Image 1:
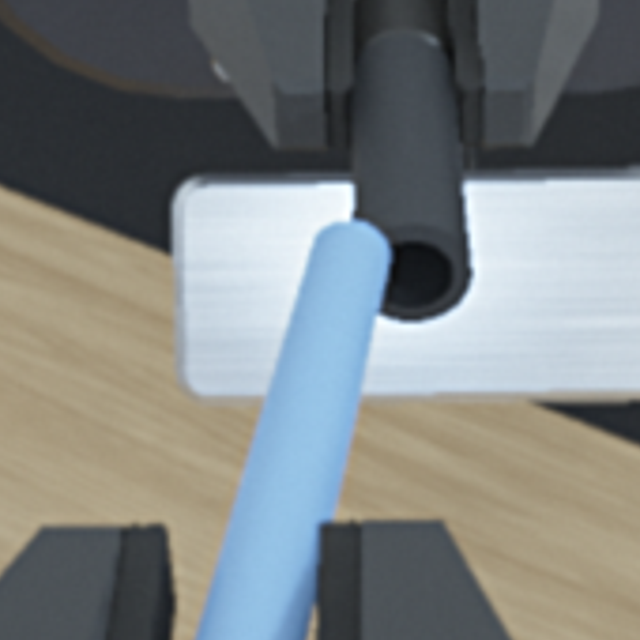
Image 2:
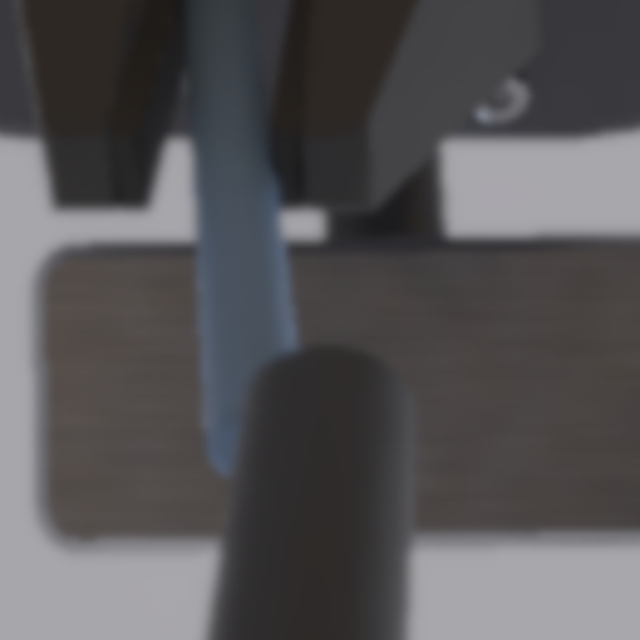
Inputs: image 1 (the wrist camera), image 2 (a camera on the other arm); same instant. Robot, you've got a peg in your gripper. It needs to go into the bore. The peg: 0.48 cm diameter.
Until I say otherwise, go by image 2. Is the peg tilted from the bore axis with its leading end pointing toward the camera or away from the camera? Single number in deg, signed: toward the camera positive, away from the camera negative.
1
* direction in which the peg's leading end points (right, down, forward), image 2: [0.14, 0.56, -0.82]
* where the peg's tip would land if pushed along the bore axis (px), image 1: (351, 217)
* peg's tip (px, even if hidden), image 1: (351, 248)
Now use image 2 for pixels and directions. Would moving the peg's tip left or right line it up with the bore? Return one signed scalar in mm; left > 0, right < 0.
-3.0
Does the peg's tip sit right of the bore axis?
no
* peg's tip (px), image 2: (258, 449)
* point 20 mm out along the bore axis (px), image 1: (423, 502)
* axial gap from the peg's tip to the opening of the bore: 3.2 mm
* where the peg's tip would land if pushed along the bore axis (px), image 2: (251, 493)
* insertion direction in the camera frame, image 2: [0.00, 0.56, -0.83]
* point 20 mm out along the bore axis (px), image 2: (352, 184)
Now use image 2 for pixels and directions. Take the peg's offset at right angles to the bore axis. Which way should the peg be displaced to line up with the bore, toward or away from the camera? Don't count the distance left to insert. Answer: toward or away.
toward
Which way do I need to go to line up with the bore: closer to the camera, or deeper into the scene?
Closer to the camera.
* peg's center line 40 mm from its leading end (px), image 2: (223, 60)
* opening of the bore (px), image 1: (412, 275)
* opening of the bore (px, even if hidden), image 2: (329, 415)
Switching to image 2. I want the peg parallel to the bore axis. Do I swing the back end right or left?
right
